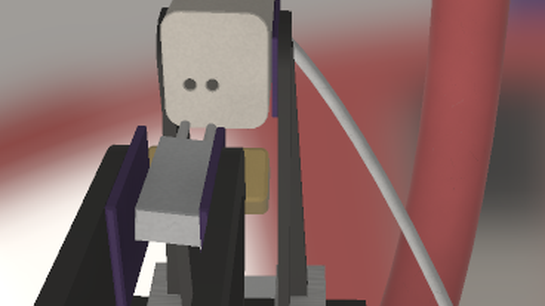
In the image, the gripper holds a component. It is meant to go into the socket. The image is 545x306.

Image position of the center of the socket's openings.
(201, 84)

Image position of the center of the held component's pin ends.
(198, 126)

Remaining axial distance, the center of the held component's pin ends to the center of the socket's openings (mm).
27.9 mm

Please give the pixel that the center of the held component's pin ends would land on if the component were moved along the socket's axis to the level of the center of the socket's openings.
(213, 70)

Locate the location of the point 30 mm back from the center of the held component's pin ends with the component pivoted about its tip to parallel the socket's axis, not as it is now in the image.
(175, 210)

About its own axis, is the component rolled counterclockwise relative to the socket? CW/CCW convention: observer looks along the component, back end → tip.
No

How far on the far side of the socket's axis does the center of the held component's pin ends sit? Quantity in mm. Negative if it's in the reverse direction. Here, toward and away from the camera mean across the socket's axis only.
-4.2

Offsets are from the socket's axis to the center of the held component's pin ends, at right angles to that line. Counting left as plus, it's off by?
-1.8 mm

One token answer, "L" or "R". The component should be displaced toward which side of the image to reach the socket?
L

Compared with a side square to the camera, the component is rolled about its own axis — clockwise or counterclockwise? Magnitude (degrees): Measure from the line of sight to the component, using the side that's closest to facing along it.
Counterclockwise, 9°

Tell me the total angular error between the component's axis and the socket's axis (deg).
0°
